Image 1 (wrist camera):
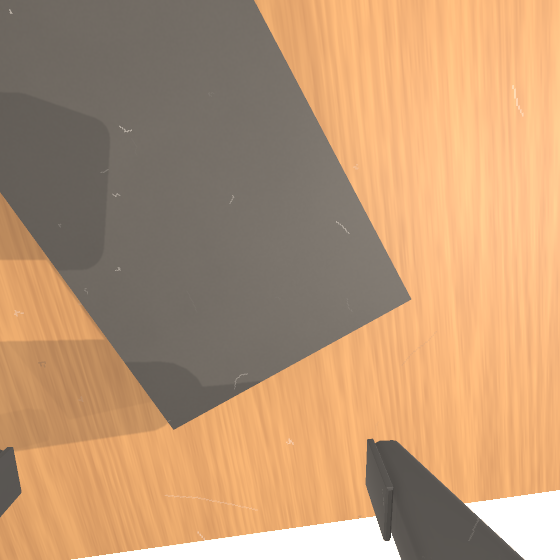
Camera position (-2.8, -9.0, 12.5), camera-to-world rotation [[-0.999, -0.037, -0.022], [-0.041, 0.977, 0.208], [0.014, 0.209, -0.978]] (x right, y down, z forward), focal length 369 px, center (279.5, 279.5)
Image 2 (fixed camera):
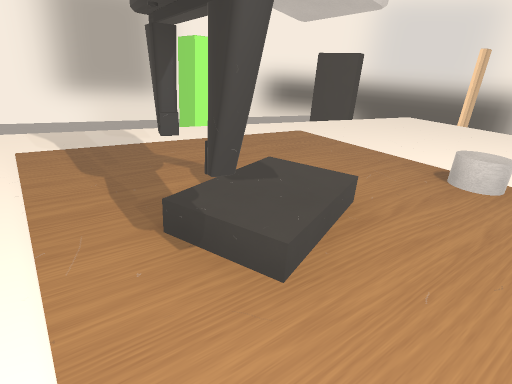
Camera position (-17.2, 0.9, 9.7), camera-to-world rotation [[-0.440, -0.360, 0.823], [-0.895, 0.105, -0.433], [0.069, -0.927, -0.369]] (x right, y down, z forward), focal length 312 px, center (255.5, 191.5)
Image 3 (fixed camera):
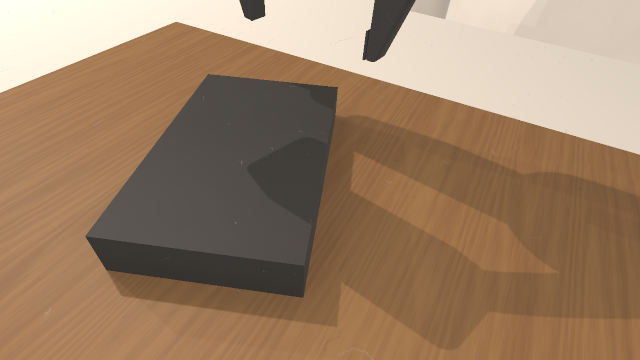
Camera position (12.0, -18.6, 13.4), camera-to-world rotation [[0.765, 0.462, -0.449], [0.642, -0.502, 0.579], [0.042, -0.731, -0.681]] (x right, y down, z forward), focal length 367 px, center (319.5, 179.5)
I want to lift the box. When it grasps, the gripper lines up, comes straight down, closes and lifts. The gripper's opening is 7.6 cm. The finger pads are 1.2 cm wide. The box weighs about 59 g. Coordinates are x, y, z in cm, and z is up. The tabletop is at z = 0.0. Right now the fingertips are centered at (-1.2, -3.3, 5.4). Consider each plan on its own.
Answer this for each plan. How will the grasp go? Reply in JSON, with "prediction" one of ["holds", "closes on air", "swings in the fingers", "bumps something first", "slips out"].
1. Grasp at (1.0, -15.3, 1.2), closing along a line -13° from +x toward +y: {"prediction": "slips out"}
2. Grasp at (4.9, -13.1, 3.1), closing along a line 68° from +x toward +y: {"prediction": "closes on air"}
